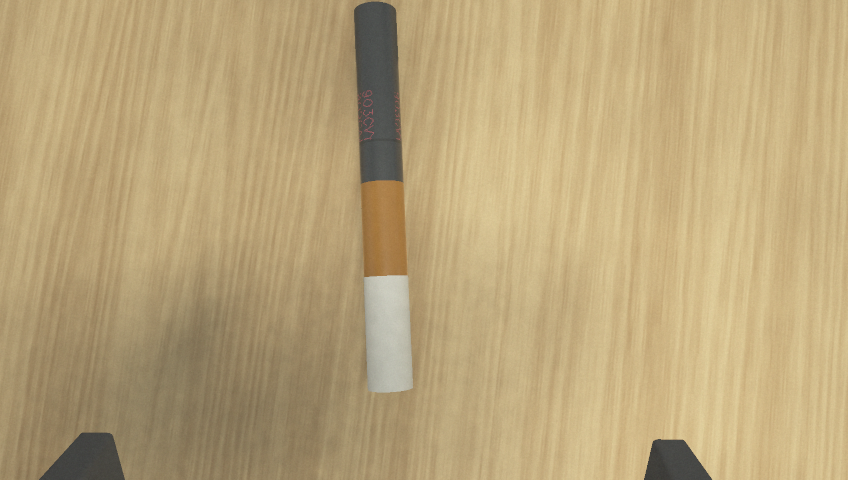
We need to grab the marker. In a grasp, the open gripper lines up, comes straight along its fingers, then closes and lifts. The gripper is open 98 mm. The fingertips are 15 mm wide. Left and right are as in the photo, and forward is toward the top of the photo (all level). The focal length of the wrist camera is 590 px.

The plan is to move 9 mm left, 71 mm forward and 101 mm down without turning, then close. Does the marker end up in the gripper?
Yes

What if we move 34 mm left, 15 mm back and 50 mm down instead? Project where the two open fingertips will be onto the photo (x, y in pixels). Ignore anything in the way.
[86, 466] and [452, 471]

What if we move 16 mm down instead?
[159, 441] and [617, 447]

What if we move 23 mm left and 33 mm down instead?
[95, 424] and [500, 429]

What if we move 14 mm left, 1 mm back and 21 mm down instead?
[103, 438] and [545, 443]
